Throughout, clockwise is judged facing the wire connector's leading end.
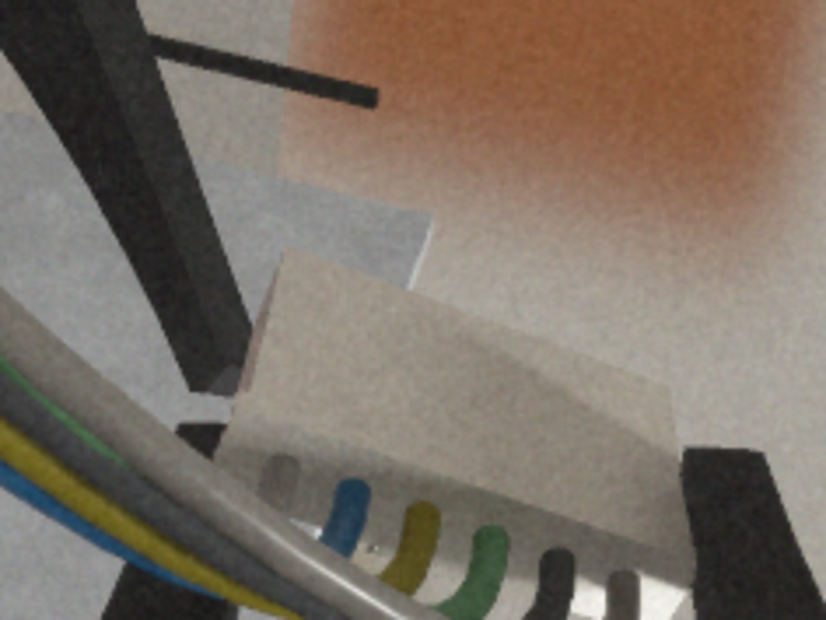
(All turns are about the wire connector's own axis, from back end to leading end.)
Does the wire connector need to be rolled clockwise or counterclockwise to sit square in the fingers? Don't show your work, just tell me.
clockwise
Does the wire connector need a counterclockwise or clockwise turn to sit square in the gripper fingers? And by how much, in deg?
18° clockwise
